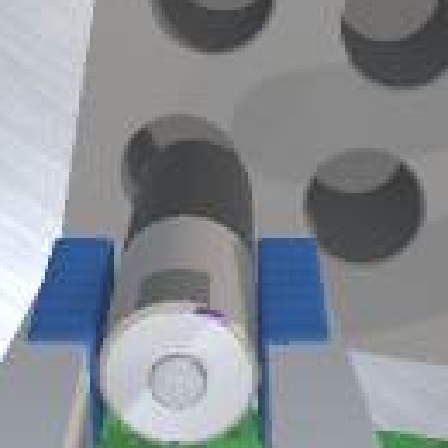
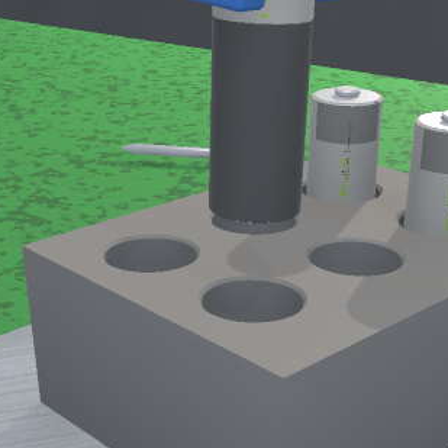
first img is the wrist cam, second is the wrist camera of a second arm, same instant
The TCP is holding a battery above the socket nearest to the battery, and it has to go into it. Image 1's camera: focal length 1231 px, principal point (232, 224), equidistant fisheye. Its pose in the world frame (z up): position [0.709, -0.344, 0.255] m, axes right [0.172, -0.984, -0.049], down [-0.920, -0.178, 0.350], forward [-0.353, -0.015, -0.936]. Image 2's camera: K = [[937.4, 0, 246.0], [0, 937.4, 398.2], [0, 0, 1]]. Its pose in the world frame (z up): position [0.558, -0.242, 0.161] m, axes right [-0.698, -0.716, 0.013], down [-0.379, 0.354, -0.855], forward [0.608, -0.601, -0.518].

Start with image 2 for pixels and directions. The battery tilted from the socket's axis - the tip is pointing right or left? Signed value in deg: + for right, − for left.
-1.4

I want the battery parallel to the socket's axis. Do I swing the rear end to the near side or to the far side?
Near side

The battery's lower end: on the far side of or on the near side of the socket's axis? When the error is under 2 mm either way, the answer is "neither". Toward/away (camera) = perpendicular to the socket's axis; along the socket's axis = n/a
Far side

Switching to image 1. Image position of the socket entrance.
(179, 176)

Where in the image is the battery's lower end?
(194, 193)

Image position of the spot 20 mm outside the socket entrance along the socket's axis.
(164, 228)

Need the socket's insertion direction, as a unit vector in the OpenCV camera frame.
[0.05, -0.35, 0.94]

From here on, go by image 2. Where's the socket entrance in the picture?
(252, 297)

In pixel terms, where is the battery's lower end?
(254, 210)

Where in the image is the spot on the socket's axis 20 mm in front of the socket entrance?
(254, 175)

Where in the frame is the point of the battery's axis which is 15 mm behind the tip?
(258, 111)

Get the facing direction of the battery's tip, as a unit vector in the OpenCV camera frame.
[-0.04, 0.88, 0.48]

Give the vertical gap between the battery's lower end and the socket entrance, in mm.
13.2

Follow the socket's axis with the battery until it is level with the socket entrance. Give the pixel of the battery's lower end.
(253, 287)

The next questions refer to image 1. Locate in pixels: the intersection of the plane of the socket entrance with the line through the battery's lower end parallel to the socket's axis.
(202, 161)

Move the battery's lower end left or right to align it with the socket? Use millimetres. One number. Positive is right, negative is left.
-2.5

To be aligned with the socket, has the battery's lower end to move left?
Yes
